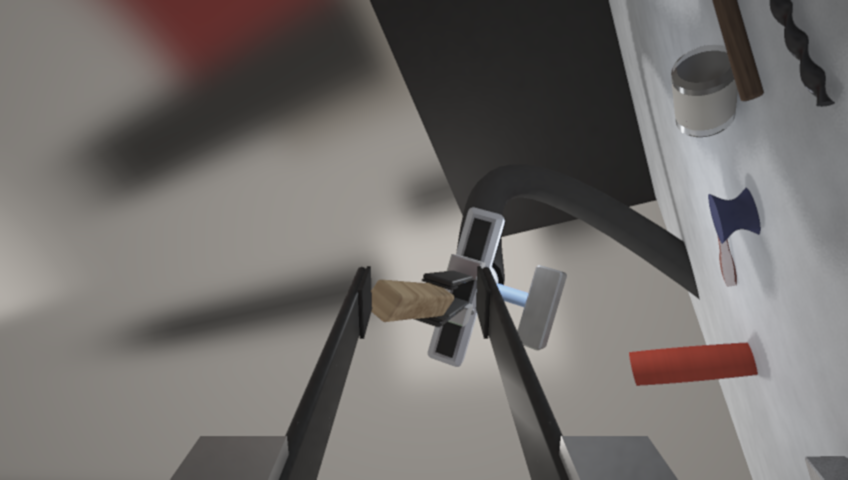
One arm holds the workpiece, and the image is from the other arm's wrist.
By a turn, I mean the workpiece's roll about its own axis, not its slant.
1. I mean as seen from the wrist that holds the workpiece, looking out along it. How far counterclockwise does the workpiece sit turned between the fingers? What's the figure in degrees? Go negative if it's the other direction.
+18.2
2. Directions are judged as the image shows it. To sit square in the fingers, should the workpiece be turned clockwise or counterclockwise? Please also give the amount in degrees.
18.2° counterclockwise
